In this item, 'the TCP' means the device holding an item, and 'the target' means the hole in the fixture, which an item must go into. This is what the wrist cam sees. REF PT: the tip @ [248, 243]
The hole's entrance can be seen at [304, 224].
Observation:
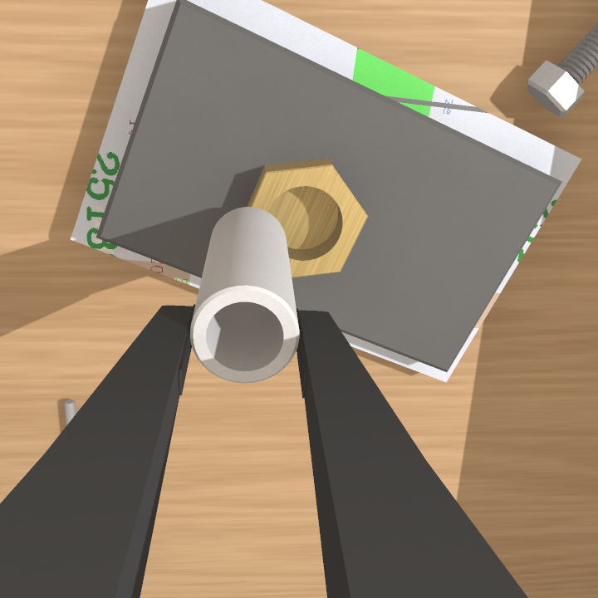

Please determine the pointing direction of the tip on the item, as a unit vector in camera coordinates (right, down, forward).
[-0.06, -0.39, 0.92]

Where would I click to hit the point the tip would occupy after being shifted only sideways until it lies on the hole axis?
[304, 224]

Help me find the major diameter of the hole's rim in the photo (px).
77 px

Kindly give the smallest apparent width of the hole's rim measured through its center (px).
74 px

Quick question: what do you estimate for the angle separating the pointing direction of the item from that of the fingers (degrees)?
0°

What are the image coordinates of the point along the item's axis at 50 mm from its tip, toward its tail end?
[245, 314]

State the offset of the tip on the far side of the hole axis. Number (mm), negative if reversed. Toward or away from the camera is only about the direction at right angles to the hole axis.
4.2

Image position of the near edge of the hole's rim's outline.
[301, 186]

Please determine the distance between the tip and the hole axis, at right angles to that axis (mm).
17.3 mm
